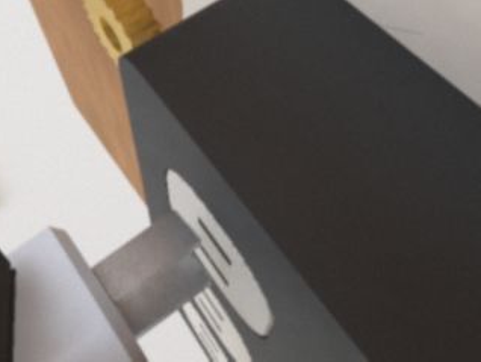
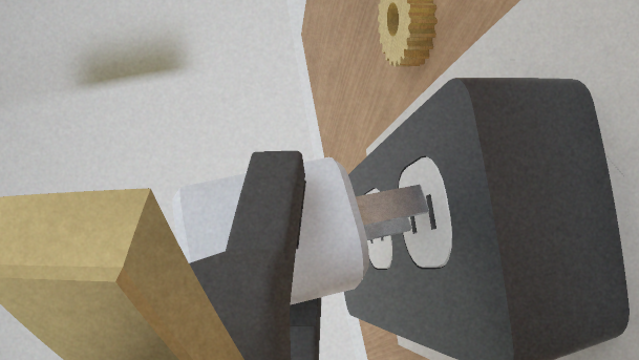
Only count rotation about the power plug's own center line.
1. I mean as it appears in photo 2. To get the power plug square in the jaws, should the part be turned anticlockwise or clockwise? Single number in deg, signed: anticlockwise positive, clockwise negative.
+23
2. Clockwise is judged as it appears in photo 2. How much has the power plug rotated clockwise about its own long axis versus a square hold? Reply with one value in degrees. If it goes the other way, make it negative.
+23
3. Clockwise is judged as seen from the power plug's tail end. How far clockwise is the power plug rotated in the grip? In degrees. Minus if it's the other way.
+23
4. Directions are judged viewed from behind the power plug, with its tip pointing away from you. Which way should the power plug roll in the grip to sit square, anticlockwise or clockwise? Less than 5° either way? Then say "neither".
Anticlockwise
